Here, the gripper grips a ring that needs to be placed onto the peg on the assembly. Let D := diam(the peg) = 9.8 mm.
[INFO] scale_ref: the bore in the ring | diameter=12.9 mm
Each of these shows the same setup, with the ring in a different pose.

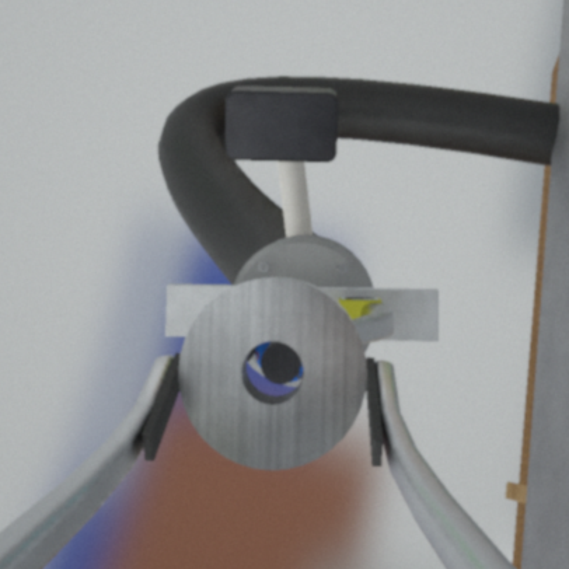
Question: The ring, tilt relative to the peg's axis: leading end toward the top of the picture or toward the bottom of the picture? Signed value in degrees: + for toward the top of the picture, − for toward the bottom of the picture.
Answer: 0
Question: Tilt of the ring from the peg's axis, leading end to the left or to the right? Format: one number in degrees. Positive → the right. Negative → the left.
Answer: 0
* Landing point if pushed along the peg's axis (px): [280, 355]

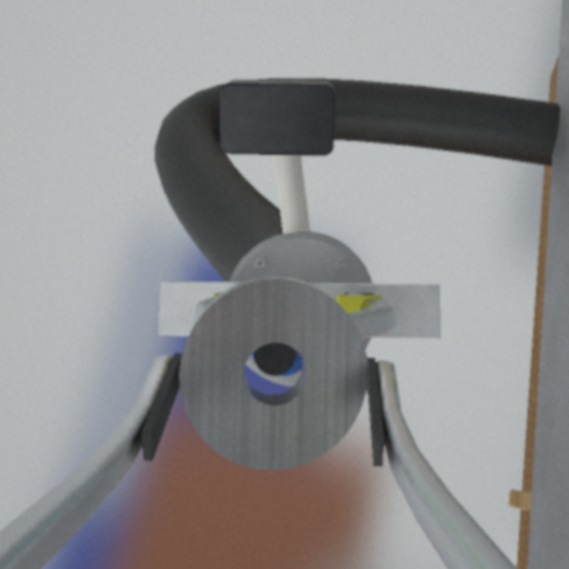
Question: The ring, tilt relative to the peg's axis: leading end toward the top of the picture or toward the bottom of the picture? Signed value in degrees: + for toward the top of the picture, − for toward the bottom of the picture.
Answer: 3
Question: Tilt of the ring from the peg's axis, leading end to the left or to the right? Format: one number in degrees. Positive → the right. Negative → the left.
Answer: -8
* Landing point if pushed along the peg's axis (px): [275, 361]

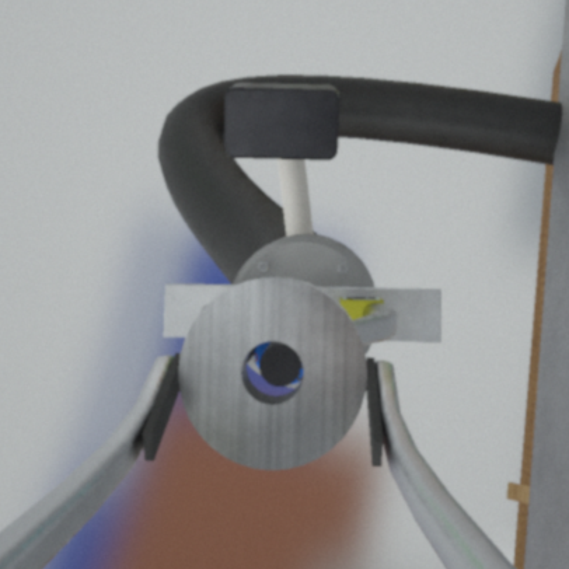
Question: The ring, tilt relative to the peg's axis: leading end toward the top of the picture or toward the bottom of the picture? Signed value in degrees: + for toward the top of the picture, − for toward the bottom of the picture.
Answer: 0
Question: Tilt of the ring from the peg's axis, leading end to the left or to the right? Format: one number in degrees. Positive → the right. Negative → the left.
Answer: 0
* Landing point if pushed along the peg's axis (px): [279, 359]

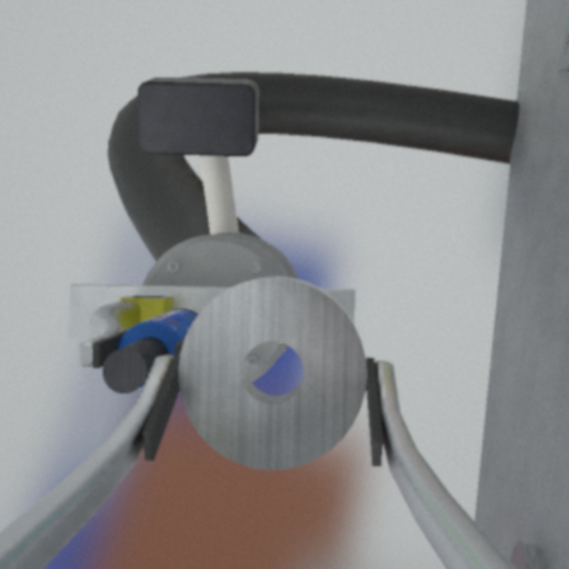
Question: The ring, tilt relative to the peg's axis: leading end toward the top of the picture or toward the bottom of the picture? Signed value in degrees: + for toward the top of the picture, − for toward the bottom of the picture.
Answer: 0
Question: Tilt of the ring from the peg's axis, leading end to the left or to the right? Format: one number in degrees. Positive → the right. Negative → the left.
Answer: 1
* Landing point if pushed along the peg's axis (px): [276, 365]

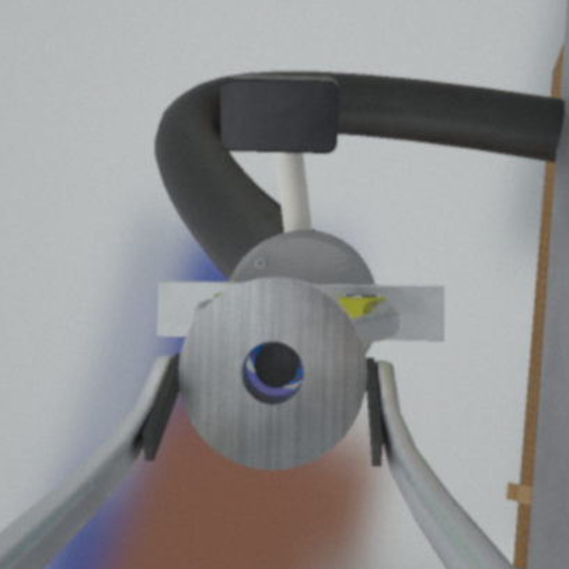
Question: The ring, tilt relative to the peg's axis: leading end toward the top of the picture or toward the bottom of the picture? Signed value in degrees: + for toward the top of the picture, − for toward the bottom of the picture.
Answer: 0
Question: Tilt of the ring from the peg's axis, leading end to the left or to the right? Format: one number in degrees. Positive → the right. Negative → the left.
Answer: 0
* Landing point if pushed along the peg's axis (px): [276, 365]

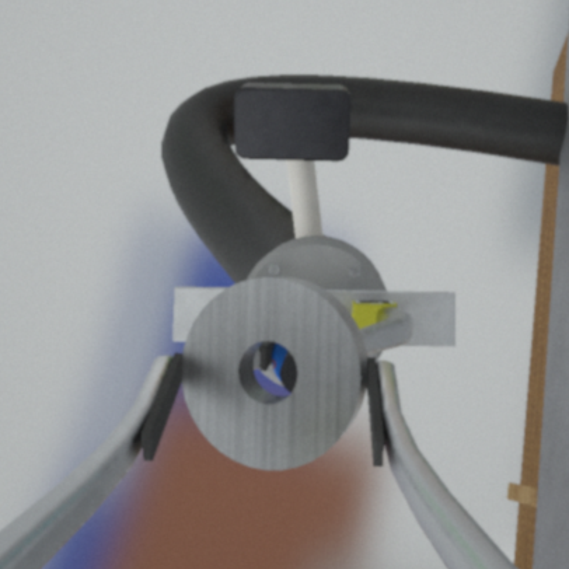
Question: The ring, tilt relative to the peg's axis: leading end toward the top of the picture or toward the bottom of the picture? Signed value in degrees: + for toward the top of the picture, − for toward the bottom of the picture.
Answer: 0
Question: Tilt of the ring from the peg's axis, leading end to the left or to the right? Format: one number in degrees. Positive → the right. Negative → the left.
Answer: 14
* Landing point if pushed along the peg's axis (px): [282, 362]

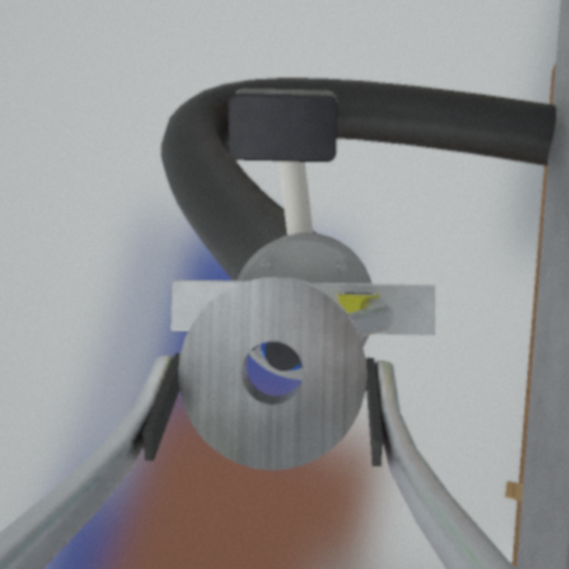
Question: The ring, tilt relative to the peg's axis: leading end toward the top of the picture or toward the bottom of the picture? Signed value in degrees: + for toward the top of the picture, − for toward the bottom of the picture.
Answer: 0
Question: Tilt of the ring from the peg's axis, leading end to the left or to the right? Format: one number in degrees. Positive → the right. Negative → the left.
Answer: 0
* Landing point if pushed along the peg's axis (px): [283, 349]

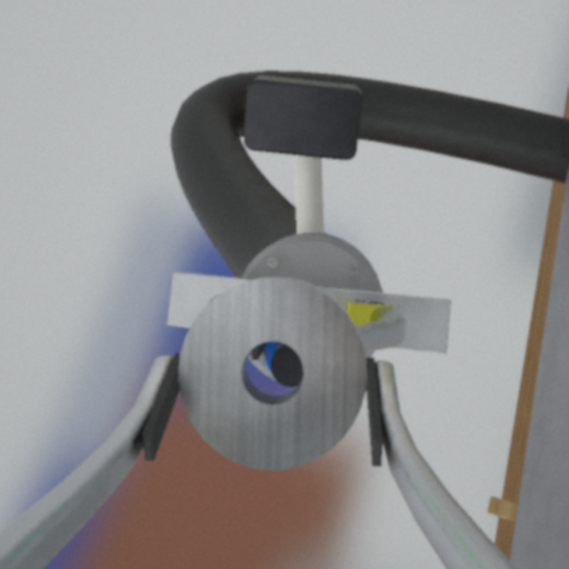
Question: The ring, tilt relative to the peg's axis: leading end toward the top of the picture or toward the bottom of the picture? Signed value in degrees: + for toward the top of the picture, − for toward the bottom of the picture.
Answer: 0
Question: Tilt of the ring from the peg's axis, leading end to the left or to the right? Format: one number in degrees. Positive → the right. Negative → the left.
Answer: 0
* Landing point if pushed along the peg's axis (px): [278, 361]
